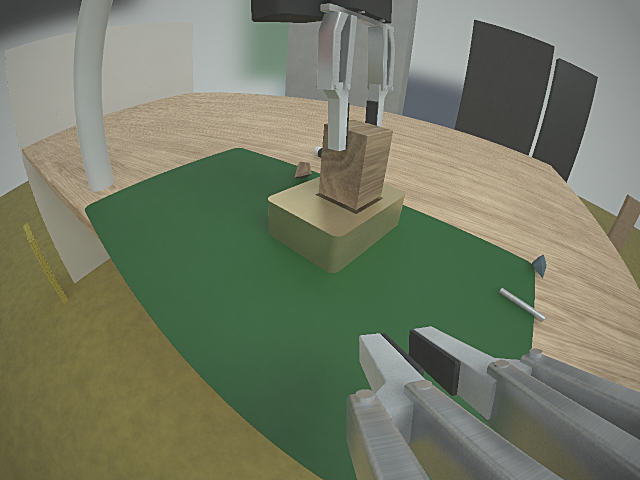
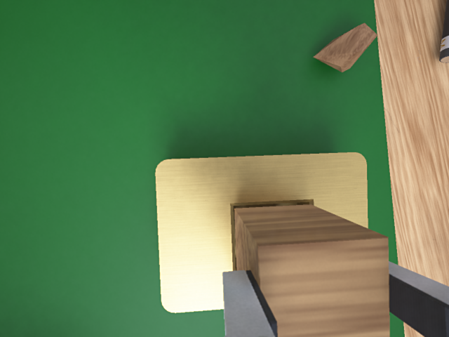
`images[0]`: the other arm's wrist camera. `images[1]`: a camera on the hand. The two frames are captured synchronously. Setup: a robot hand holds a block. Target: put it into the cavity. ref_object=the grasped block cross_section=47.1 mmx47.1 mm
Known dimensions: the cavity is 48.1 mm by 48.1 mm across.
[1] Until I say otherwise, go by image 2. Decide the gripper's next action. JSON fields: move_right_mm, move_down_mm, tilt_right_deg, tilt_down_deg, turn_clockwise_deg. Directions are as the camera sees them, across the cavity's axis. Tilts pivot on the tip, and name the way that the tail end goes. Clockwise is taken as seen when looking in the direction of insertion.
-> {"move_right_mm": 0.4, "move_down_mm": -0.2, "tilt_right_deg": 0, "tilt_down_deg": 0, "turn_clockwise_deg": 0}
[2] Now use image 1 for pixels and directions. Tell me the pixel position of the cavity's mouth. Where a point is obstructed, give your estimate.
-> (350, 196)
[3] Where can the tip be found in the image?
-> (350, 194)
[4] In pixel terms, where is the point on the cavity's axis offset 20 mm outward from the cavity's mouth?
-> (352, 178)
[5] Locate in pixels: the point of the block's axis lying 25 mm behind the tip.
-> (353, 171)
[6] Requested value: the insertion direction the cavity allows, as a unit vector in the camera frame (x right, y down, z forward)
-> [-0.07, 0.81, 0.59]
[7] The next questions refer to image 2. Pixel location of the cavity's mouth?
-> (273, 243)
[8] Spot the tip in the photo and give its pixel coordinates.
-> (274, 244)
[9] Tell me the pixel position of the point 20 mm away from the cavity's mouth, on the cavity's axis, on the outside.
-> (283, 254)
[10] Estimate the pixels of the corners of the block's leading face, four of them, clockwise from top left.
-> (234, 208), (310, 204), (312, 280), (237, 285)
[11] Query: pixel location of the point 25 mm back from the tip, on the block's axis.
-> (286, 259)
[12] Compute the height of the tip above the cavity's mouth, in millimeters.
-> 3
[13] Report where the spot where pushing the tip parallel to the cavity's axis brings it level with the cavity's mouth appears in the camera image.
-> (273, 243)
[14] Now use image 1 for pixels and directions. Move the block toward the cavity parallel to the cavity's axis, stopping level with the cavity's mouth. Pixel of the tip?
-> (350, 196)
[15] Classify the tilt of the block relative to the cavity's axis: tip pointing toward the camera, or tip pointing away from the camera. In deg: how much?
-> 0°
